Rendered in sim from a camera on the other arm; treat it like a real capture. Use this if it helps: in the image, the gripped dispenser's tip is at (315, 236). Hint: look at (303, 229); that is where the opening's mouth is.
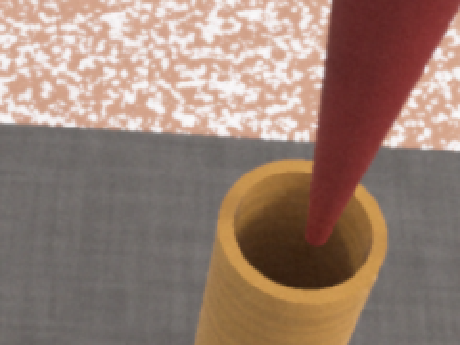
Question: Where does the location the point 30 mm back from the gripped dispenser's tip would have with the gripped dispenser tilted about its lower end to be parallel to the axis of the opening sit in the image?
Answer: (378, 46)
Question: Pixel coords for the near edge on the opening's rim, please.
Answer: (284, 286)
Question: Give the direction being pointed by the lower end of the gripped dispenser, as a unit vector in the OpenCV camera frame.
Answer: [-0.06, 0.53, 0.85]
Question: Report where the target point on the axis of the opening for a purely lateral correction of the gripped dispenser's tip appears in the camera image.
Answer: (303, 228)
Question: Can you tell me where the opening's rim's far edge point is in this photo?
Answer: (320, 175)
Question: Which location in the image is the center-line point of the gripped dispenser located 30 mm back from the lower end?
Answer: (378, 46)
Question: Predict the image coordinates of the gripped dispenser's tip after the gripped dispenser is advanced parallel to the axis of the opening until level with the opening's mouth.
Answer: (315, 237)
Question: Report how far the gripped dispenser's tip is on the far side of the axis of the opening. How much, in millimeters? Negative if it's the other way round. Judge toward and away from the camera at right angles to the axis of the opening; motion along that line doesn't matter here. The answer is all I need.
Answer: -0.6
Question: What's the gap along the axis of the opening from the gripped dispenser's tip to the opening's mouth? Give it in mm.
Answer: 0.1 mm
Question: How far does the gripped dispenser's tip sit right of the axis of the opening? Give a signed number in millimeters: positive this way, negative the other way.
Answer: 1.5
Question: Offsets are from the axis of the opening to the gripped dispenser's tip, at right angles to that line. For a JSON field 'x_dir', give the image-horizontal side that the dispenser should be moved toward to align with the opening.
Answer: left
